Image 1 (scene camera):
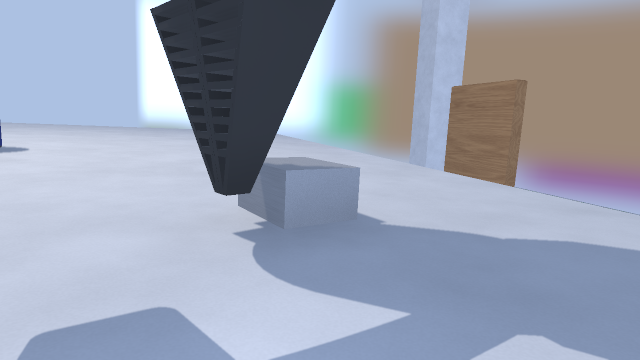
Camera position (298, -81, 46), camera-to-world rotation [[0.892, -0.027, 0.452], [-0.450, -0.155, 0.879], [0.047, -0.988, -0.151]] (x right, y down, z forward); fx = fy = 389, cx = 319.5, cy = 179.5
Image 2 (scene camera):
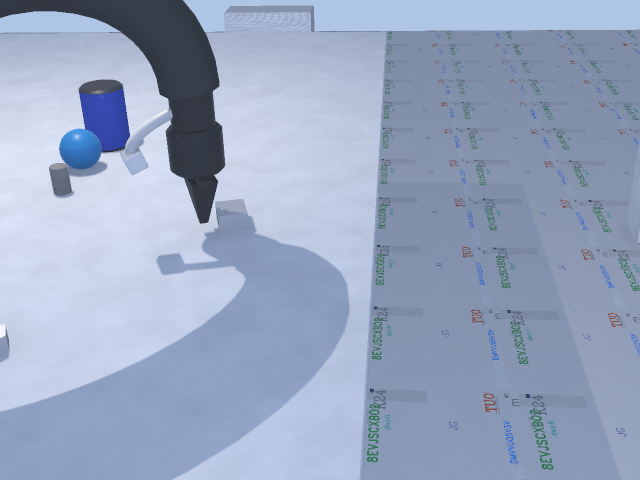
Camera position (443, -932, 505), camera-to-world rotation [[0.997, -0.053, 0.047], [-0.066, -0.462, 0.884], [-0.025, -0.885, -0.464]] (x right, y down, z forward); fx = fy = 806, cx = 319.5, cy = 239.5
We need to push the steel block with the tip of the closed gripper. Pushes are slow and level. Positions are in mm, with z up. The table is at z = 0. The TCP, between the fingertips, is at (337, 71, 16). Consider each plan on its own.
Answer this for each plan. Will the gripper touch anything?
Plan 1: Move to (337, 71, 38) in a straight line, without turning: No.
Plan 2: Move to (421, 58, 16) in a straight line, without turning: Yes.
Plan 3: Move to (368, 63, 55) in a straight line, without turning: No.
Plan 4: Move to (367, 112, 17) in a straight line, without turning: Yes.
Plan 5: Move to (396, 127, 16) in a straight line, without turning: Yes.
